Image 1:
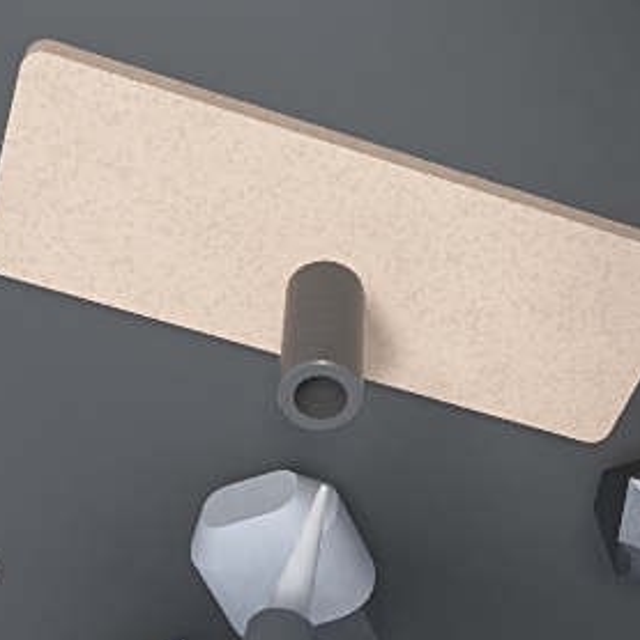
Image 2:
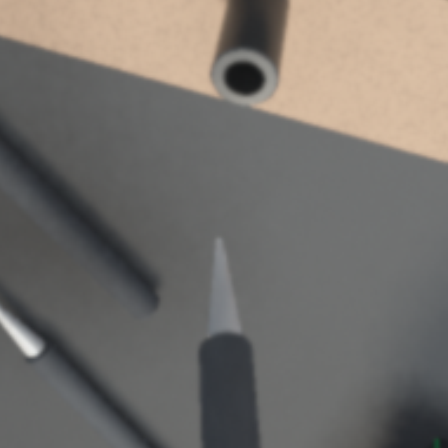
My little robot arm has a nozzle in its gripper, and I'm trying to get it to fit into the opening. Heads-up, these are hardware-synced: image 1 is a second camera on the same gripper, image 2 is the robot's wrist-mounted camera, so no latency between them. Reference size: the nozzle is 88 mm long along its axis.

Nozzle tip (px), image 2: (219, 240)
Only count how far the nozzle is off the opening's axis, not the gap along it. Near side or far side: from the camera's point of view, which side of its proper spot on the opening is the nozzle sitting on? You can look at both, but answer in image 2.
Far side
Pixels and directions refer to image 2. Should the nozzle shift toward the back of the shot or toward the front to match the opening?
Toward the front
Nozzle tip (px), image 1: (324, 488)
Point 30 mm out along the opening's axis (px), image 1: (313, 543)
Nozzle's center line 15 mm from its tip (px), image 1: (298, 576)
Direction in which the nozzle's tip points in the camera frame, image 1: [0.15, -0.61, 0.78]
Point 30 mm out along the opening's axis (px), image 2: (223, 186)
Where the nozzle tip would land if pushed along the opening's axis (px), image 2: (240, 124)
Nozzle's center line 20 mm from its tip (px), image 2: (224, 331)
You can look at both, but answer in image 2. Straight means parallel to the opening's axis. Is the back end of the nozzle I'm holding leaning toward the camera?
Yes.
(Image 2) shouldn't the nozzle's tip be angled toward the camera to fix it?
yes
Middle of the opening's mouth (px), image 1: (320, 397)
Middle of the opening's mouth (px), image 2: (244, 78)
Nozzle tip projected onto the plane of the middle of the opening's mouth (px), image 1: (329, 338)
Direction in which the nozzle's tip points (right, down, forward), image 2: [-0.16, -0.61, 0.77]
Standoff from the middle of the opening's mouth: 31.3 mm
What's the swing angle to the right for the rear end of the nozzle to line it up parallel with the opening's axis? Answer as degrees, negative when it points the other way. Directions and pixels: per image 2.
-8.8
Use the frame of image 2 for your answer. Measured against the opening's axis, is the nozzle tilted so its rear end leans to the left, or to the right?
Right
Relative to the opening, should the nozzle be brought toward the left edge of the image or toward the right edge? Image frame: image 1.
It should be brought toward the left edge.
